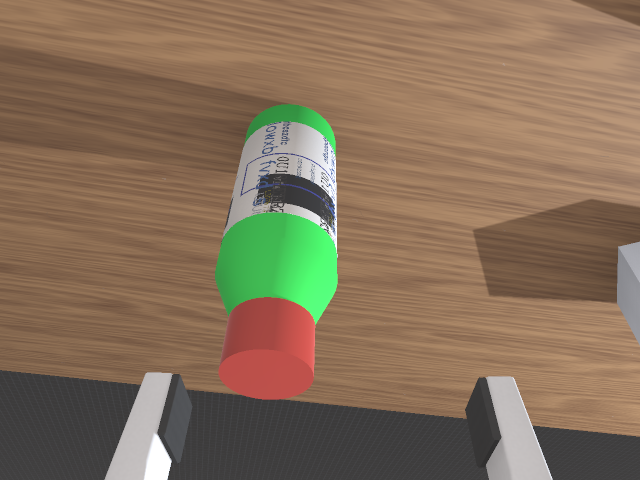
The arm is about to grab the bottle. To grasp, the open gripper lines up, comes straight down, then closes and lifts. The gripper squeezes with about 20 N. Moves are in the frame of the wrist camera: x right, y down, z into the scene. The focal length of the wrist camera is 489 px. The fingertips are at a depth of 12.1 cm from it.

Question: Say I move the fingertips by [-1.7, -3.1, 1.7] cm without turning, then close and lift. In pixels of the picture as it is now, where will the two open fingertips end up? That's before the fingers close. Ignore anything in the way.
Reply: [144, 262] and [393, 264]

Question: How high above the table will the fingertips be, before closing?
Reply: 10.4 cm

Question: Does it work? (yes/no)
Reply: no
